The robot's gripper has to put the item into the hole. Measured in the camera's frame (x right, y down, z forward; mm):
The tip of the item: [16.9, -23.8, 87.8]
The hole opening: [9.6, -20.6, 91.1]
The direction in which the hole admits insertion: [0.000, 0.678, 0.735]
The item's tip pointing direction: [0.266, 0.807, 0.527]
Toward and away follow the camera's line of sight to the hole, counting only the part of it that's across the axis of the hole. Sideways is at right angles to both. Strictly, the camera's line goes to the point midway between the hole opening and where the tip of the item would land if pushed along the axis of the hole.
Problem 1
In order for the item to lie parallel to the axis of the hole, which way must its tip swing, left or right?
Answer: Left

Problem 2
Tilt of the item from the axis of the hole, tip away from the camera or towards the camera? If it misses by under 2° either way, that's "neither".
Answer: Towards

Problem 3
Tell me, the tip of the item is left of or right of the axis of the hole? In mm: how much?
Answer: Right, 7.2 mm

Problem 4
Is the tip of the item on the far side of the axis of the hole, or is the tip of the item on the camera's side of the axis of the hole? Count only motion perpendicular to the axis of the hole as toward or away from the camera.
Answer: Far side
